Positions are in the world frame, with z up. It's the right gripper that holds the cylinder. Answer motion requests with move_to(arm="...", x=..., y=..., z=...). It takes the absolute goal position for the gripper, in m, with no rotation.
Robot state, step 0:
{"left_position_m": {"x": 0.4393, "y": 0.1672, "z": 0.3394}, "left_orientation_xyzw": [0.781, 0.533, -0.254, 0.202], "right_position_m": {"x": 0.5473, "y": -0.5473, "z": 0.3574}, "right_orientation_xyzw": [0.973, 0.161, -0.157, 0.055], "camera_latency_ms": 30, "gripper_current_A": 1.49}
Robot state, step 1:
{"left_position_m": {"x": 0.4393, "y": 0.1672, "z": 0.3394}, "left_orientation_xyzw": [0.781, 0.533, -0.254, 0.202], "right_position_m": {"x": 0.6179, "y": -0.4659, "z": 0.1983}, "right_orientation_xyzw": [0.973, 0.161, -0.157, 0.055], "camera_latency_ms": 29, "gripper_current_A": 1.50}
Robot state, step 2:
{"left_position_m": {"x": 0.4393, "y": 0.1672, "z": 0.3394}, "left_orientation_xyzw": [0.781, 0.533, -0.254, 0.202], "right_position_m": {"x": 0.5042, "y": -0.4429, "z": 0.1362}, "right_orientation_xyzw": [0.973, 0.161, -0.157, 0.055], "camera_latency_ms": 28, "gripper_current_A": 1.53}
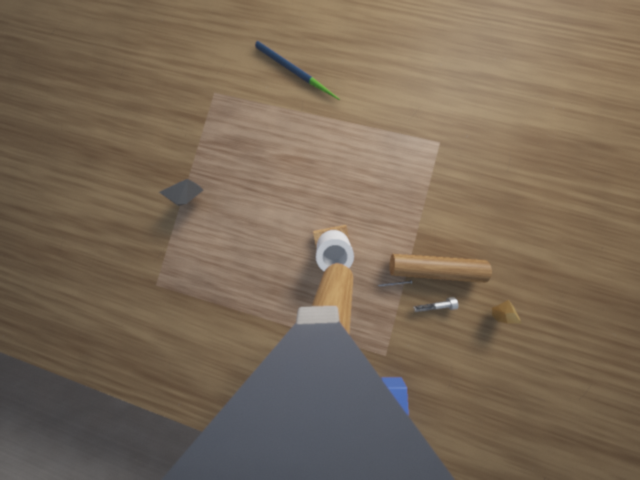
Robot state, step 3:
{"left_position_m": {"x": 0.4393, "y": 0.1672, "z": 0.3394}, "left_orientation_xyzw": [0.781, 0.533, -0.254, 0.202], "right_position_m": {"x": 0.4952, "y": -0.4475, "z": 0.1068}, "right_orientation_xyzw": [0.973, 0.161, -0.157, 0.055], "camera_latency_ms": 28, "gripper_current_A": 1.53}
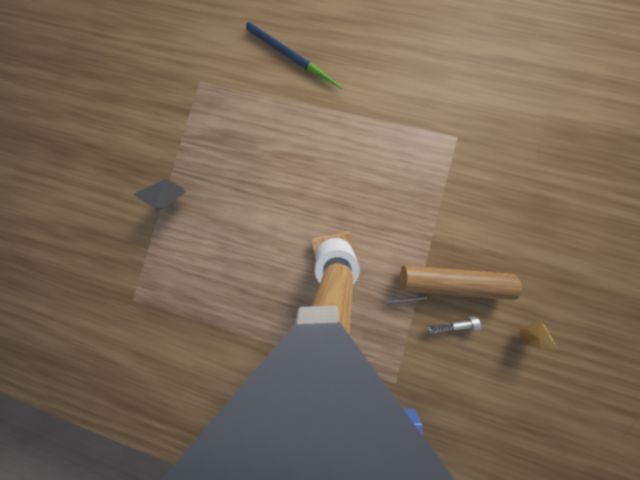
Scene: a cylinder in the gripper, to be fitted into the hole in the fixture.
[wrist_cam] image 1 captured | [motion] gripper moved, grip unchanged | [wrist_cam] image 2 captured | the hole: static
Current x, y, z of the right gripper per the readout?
{"x": 0.4952, "y": -0.4475, "z": 0.1068}

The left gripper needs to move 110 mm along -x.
move_to(arm="left", x=0.3293, y=0.1672, z=0.3394)
